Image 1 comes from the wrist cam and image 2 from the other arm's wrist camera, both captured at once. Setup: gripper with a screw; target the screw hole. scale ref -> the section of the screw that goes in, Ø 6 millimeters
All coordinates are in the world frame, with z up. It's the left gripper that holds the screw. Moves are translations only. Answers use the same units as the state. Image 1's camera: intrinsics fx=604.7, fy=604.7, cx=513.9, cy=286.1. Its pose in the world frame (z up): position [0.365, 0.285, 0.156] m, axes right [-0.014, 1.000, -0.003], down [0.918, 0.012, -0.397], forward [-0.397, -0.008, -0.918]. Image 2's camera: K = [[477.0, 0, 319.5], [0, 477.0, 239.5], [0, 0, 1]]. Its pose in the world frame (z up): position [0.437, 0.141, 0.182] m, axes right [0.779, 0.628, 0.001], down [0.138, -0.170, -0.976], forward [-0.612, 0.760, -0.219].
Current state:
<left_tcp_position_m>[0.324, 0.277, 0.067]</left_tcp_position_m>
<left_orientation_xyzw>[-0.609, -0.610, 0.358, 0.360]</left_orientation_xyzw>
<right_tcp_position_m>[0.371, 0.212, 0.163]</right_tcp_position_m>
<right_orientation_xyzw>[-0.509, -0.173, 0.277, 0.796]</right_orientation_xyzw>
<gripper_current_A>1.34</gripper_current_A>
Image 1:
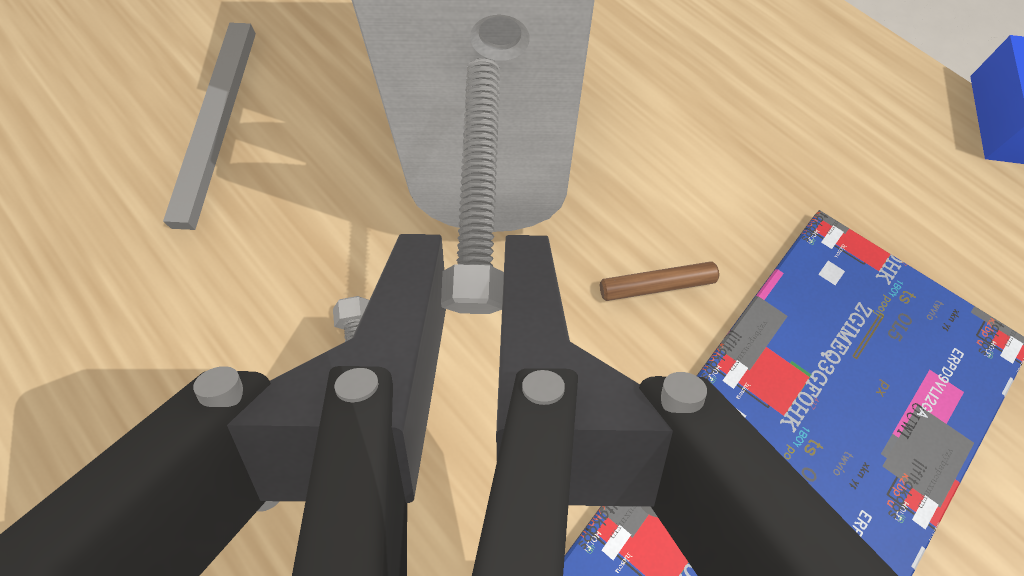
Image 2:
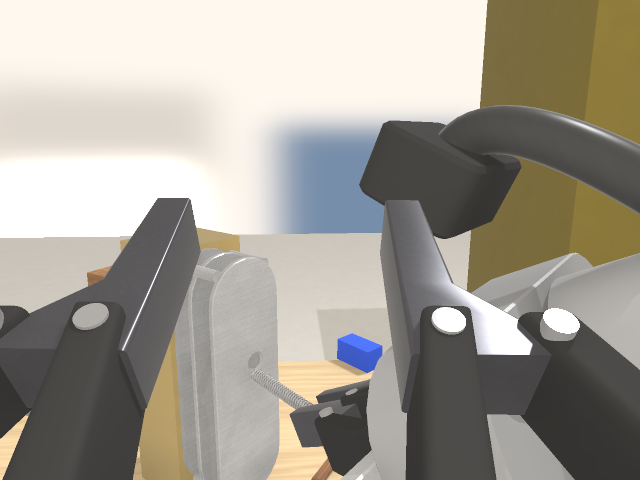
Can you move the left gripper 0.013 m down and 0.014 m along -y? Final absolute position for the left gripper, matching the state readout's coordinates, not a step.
[0.324, 0.263, 0.054]

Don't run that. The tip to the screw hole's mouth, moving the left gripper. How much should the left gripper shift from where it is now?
[-0.003, 0.003, 0.004]
